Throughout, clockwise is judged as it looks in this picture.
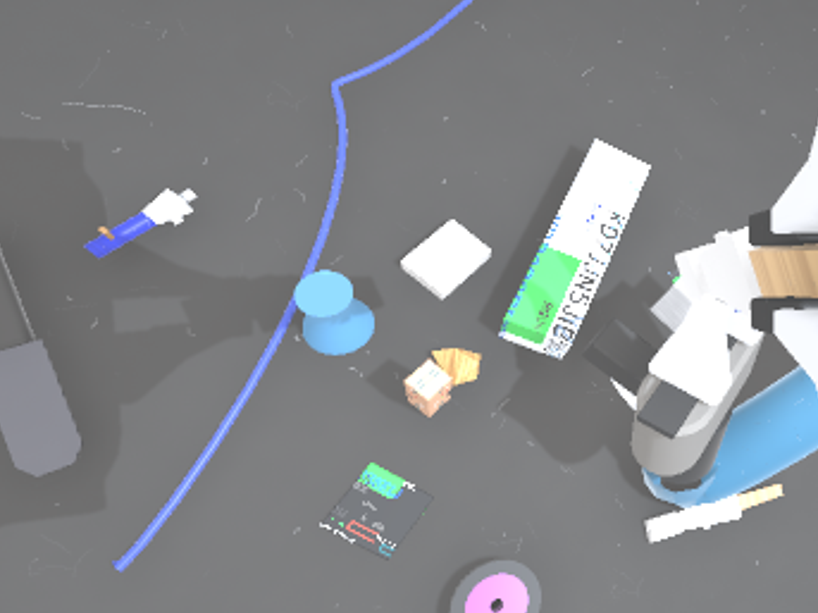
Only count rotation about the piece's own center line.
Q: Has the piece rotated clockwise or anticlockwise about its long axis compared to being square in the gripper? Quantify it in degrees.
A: anticlockwise, 17.2°
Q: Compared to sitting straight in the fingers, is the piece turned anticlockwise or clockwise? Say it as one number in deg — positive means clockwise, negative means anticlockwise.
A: -17.2
